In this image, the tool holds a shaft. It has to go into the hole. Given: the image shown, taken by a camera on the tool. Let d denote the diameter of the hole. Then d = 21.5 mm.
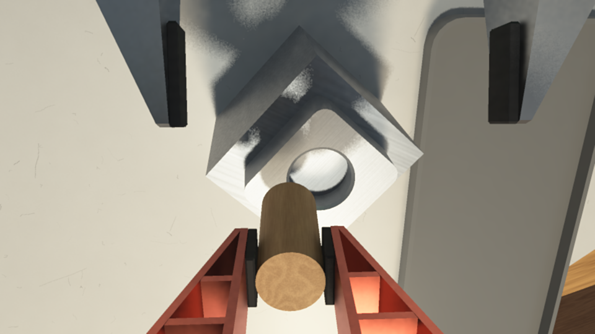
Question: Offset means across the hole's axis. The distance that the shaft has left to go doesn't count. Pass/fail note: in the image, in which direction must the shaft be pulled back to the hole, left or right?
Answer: Right
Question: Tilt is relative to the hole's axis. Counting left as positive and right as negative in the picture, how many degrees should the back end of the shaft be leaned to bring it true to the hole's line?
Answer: -3°
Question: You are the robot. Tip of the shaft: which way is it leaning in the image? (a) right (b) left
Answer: a
